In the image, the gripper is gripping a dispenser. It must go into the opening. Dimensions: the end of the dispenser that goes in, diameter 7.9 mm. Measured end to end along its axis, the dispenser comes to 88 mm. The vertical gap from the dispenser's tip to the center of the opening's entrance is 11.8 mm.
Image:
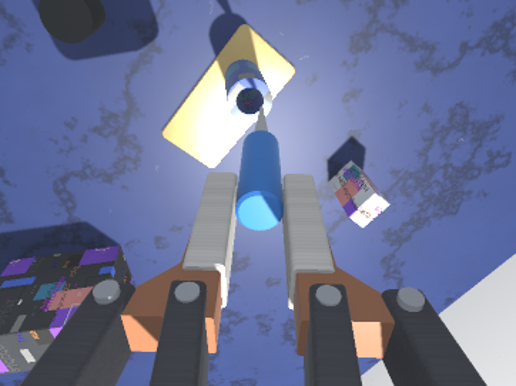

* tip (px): (261, 107)
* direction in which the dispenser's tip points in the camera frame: [0.02, -0.53, 0.85]
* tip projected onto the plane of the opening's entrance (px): (258, 100)
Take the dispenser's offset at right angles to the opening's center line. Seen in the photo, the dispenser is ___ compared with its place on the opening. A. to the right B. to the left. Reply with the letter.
A
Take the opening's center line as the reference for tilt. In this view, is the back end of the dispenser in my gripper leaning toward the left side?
Yes
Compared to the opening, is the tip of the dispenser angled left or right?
Right.
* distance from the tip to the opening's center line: 4.8 mm
